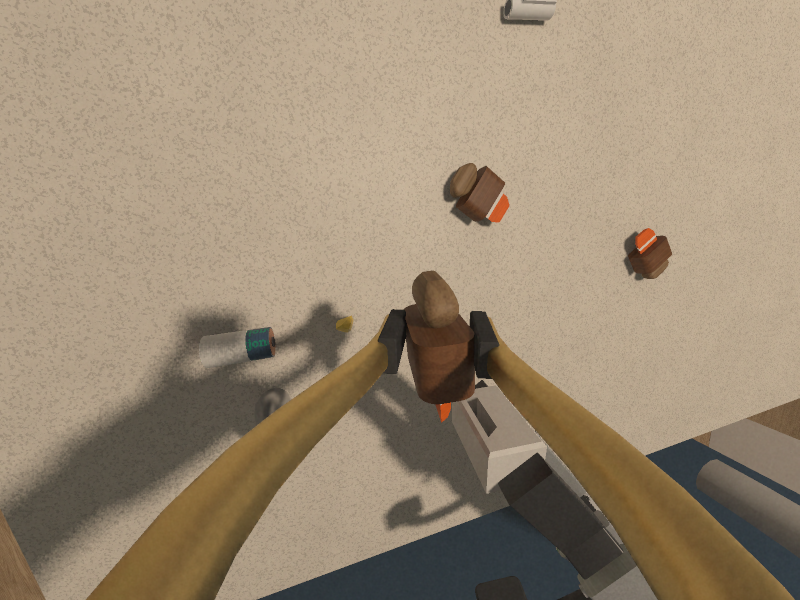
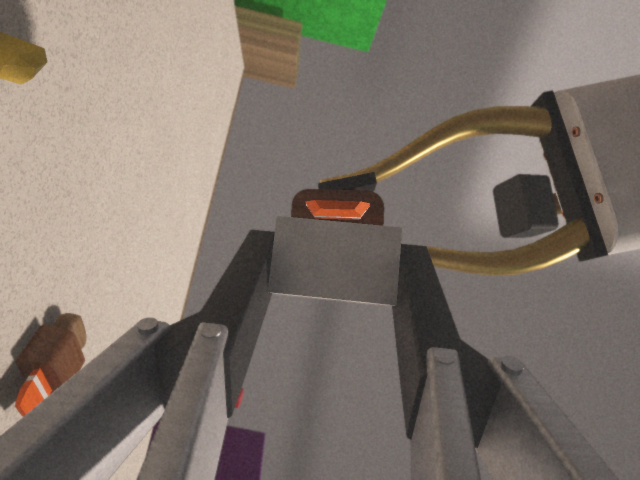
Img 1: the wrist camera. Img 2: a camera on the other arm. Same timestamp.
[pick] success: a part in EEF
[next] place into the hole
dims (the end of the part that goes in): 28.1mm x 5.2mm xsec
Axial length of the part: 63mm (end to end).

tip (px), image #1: (440,407)
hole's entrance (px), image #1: (480,412)
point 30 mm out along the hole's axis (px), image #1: (482,358)
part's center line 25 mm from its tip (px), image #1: (437,360)
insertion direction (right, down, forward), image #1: [0.06, 0.94, 0.34]
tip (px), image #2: (337,204)
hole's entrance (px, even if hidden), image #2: (330,250)
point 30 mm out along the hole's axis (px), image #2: (330,259)
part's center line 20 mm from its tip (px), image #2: (337,213)
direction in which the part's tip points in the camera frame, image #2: [-0.05, -0.11, -0.99]
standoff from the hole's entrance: 8.2 mm
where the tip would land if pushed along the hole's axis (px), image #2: (337,200)
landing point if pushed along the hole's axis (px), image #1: (440,421)
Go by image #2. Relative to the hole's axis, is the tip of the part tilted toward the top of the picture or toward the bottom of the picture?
down
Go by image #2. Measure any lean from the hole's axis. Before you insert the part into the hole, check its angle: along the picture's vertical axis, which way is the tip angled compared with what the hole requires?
Down
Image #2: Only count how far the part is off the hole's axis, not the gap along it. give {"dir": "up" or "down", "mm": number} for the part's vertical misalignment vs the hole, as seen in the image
{"dir": "up", "mm": 20.3}
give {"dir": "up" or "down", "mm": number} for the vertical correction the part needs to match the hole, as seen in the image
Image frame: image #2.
{"dir": "down", "mm": 20.3}
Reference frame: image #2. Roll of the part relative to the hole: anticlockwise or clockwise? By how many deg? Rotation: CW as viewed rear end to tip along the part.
clockwise, 3.5 deg
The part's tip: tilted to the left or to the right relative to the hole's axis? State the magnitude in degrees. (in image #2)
left, 0.4 deg
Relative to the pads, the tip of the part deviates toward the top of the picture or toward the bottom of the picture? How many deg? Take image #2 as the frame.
down, 4.2 deg
